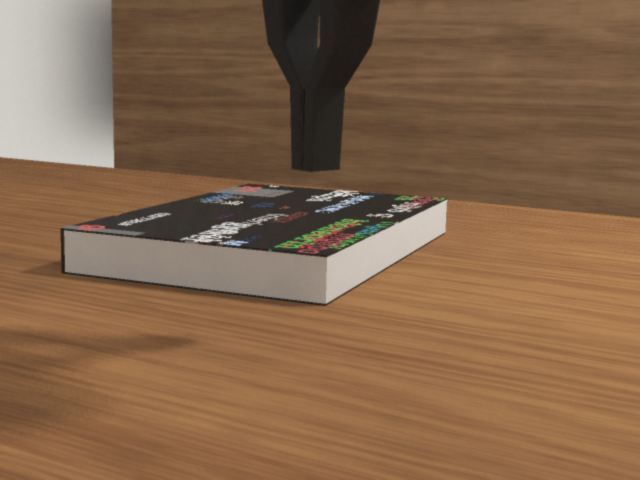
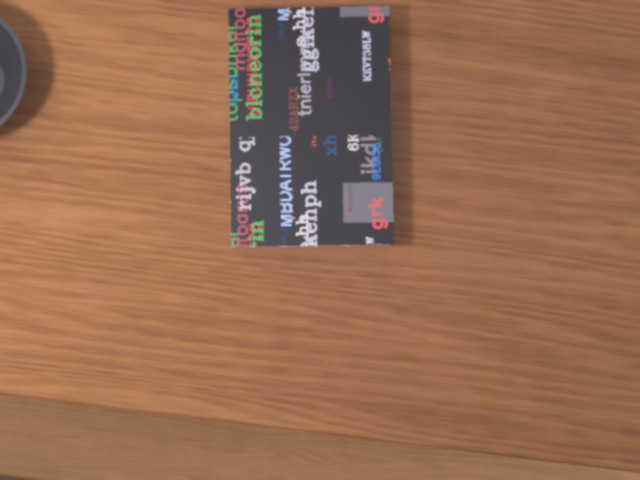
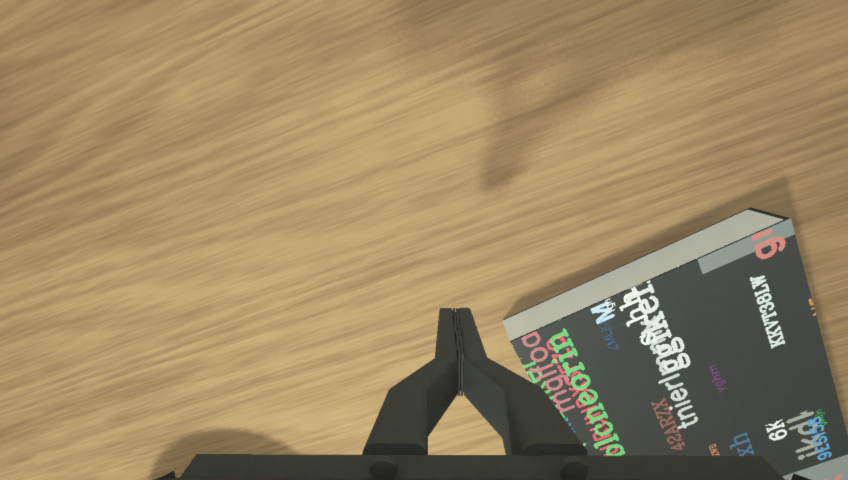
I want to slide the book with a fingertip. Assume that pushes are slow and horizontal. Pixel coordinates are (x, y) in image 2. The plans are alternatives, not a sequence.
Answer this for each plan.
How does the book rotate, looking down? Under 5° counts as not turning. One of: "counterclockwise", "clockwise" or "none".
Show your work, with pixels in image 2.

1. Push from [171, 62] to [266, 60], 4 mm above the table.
Center of mass: [310, 128]
Looking along the push, its line passes 58 mm left of the center of mass.
Pushing on the left turns it clockwise.
Answer: clockwise

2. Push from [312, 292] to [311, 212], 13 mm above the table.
Center of mass: [310, 128]
Looking along the push, its line passes 1 mm left of the center of mass.
That leaves almost no lever to turn it.
Answer: none

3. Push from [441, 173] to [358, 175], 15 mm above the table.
Center of mass: [310, 128]
Looking along the push, its line passes 40 mm left of the center of mass.
Pushing on the left turns it clockwise.
Answer: clockwise

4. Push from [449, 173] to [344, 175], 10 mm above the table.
Center of mass: [310, 128]
Looking along the push, its line passes 39 mm left of the center of mass.
Pushing on the left turns it clockwise.
Answer: clockwise

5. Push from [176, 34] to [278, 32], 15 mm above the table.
Center of mass: [310, 128]
Looking along the push, its line passes 78 mm left of the center of mass.
Pushing on the left turns it clockwise.
Answer: clockwise

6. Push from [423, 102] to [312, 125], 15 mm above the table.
Center of mass: [310, 128]
Looking along the push, its line passes 1 mm right of the center of mass.
That leaves almost no lever to turn it.
Answer: none
